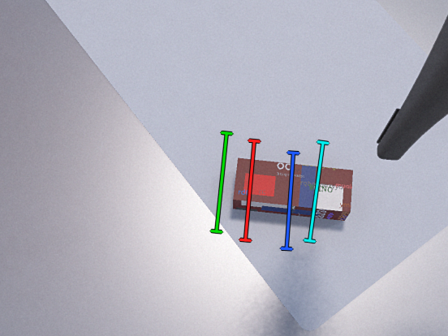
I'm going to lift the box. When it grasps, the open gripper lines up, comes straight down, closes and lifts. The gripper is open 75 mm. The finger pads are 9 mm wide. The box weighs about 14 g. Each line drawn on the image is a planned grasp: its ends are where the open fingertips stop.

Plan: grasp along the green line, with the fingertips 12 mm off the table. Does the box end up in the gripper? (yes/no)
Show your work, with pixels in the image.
Open fingertips: (216, 231) and (226, 133)
Way in: clear.
Between the pads: nothing. They close 5 mm to the side of it.
Answer: no
